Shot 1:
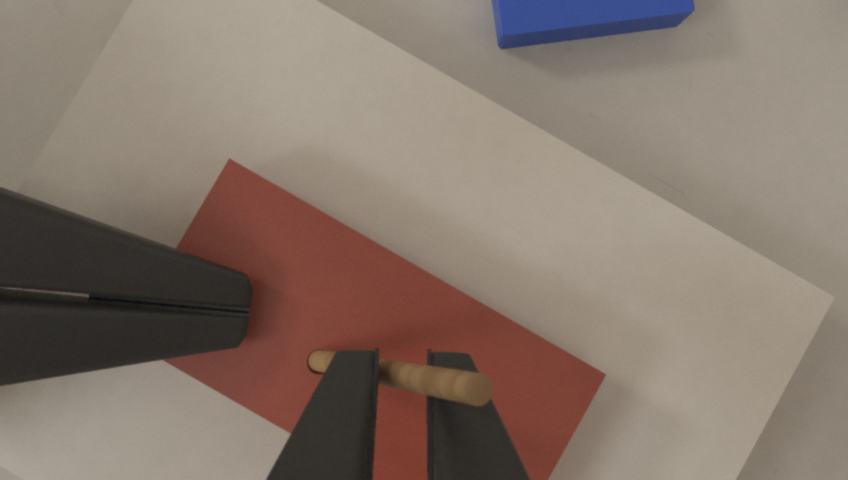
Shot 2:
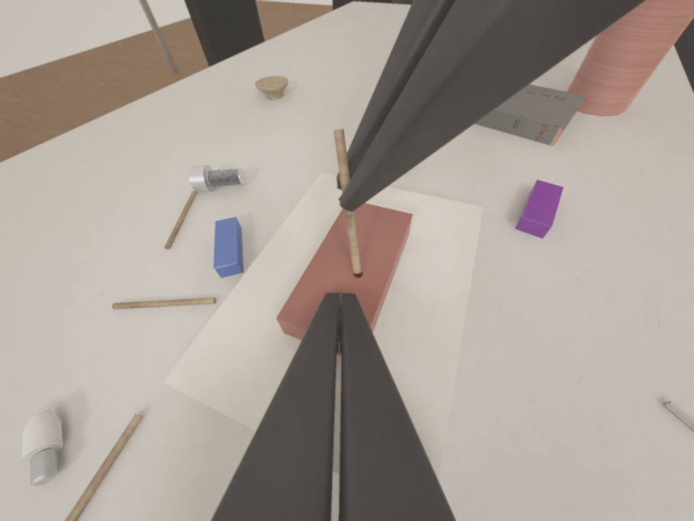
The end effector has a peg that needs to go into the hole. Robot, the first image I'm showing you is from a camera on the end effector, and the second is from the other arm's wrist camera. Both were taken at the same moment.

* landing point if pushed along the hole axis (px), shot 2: [357, 273]
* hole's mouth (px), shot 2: [358, 273]
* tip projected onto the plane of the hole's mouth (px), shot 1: [319, 359]
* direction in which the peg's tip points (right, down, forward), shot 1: [-0.43, 0.07, 0.90]
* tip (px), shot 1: [318, 360]
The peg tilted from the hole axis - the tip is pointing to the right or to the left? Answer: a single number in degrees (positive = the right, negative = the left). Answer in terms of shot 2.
5
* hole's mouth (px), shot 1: [319, 361]
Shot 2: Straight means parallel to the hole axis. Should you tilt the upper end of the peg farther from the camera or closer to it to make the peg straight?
closer
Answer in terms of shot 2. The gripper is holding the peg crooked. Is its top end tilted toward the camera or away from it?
away
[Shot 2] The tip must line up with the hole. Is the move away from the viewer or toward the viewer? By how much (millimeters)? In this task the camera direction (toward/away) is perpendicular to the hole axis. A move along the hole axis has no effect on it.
away, 0.1 mm
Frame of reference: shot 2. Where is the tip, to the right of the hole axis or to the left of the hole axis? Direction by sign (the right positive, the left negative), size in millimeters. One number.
-0.5
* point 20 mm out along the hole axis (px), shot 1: [308, 372]
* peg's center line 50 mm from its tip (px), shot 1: [415, 378]
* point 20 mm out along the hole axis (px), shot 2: [357, 250]
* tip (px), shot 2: [357, 271]
